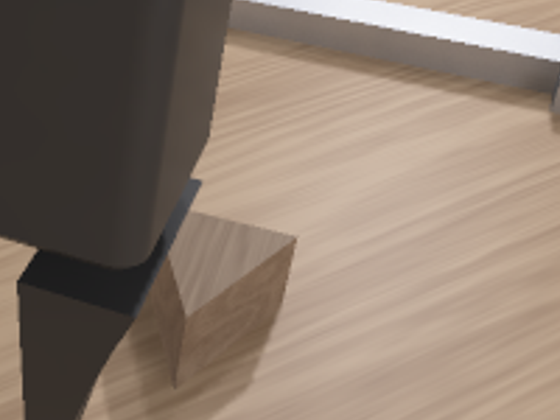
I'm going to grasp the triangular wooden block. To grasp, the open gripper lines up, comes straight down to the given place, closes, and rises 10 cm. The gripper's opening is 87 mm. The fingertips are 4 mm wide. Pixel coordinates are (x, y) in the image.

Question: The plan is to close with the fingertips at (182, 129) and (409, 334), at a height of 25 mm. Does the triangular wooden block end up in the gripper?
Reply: No.
